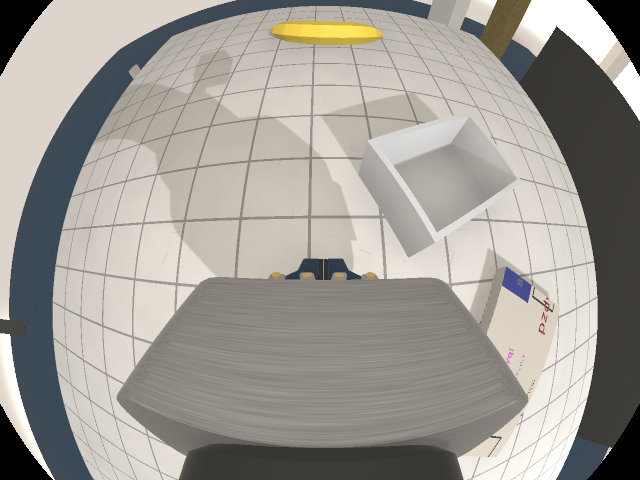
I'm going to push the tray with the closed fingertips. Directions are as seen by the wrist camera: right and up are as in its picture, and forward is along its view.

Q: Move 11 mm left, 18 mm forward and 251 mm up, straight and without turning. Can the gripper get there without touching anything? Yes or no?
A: Yes
